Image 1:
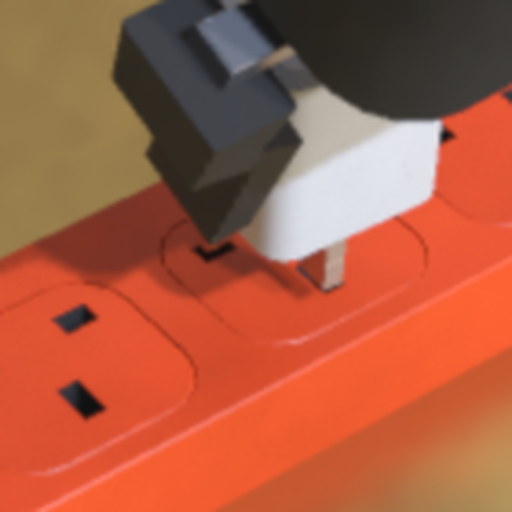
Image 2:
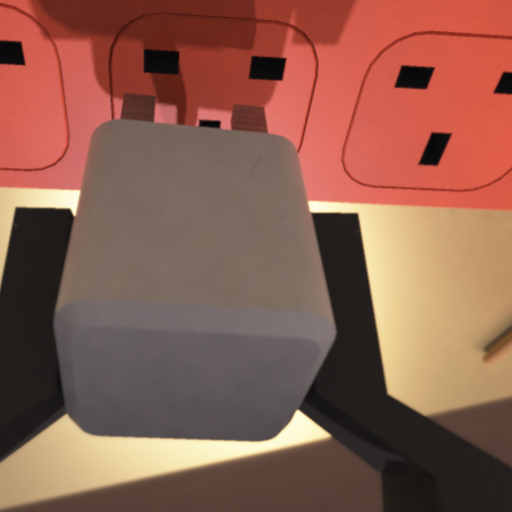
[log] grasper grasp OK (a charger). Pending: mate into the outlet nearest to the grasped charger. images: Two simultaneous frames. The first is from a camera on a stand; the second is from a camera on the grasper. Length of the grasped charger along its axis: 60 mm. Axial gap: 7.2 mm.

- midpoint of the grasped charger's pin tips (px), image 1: (294, 249)
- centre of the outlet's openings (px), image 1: (293, 253)
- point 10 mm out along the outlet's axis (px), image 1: (295, 211)
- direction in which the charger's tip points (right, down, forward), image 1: [-0.04, 0.82, 0.57]
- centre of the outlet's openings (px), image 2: (211, 107)
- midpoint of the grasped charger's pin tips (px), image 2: (189, 146)
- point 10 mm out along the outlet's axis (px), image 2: (212, 132)
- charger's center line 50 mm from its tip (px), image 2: (188, 335)
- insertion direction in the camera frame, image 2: [-0.02, -0.73, 0.68]
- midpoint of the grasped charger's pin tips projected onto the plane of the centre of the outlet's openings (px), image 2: (189, 128)
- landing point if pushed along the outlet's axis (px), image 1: (293, 279)
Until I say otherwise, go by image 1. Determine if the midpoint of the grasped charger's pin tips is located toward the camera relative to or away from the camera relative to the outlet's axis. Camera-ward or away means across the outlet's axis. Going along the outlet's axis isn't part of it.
toward
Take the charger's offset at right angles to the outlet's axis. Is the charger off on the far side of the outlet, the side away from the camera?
No
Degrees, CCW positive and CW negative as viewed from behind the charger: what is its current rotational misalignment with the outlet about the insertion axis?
-3°
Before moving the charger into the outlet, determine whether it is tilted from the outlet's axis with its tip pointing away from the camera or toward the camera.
away
